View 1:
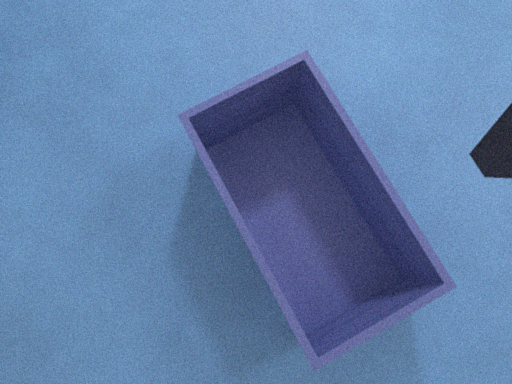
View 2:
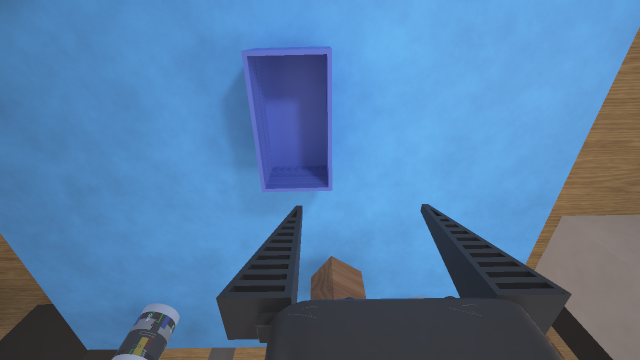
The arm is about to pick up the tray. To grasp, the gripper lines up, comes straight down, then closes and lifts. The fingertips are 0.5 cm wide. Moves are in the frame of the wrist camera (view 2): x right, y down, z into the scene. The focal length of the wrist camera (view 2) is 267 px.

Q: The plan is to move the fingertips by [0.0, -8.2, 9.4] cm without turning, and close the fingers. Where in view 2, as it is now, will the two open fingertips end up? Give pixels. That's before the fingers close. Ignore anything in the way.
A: [308, 115] and [384, 114]

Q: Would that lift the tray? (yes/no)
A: yes

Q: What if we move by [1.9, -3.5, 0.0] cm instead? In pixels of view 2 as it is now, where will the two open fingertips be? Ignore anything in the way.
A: [333, 153] and [451, 152]

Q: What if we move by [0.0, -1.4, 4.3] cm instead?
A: [306, 185] and [400, 184]

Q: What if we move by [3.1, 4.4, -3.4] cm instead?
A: [359, 303] and [508, 301]

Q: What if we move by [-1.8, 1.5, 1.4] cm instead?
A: [278, 228] and [387, 227]
